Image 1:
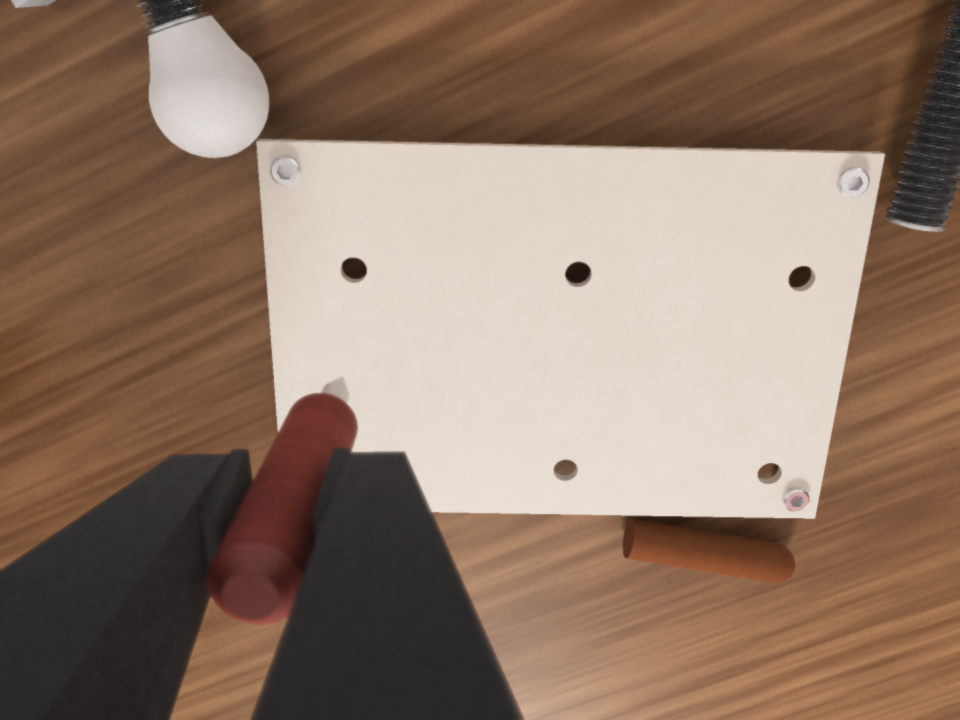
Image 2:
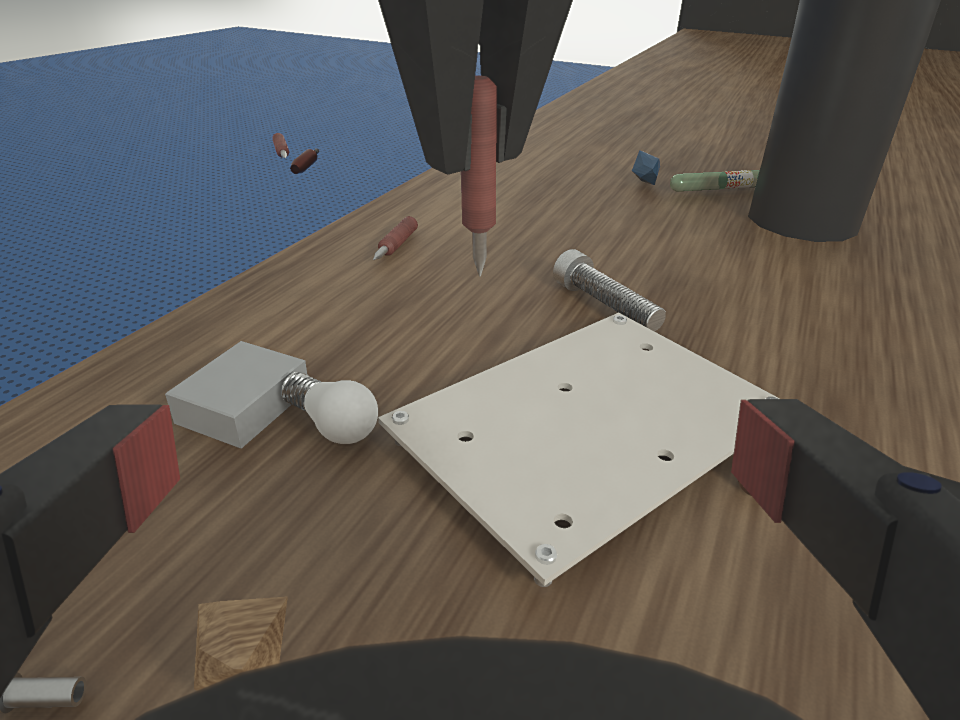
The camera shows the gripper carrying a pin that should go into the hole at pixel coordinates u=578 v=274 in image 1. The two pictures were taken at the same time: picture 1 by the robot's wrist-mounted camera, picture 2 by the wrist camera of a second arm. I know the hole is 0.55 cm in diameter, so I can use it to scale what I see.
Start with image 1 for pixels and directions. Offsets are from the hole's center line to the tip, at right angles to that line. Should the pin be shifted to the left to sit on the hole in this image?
No

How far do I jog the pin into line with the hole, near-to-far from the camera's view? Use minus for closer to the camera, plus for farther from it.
+2.4 mm

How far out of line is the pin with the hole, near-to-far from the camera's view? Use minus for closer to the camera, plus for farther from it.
-2.4 mm

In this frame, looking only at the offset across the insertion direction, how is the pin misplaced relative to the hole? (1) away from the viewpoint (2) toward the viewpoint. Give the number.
2

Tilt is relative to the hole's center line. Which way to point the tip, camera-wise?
Toward the camera.

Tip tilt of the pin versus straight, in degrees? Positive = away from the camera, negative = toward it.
+2°

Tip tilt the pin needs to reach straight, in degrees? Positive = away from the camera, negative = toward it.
-2°
